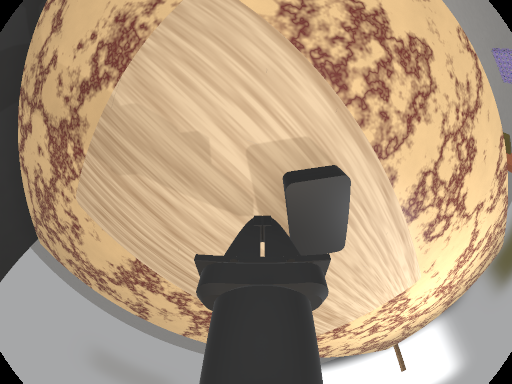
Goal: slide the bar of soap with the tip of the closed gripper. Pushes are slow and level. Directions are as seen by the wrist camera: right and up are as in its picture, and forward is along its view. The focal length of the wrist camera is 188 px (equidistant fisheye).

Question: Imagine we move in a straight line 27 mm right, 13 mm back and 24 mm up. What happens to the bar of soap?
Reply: It slides, and turns clockwise by about 30° (seen from above).
